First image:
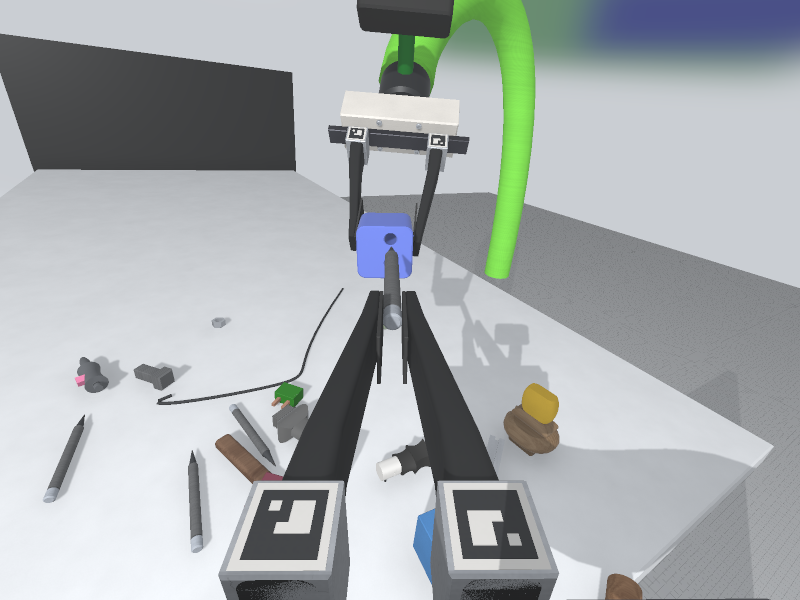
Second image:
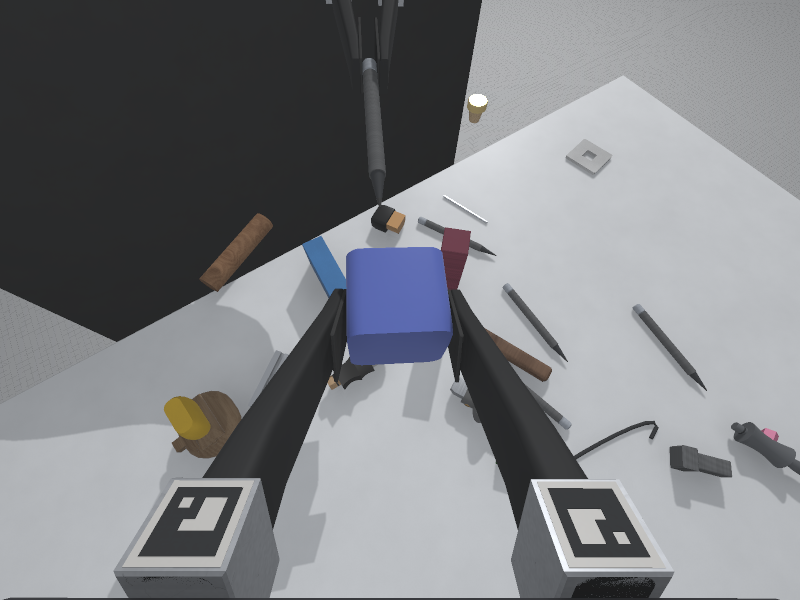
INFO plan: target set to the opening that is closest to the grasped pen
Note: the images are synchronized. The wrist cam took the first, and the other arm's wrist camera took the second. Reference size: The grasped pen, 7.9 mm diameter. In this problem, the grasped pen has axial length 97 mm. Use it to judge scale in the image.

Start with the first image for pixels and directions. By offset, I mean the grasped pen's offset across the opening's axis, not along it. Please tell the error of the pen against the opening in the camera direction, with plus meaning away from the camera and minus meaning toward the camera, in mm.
-3.3 mm

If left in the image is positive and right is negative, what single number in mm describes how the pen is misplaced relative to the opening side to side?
-0.7 mm

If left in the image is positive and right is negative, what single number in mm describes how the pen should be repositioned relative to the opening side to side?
+0.7 mm

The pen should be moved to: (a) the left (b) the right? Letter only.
a
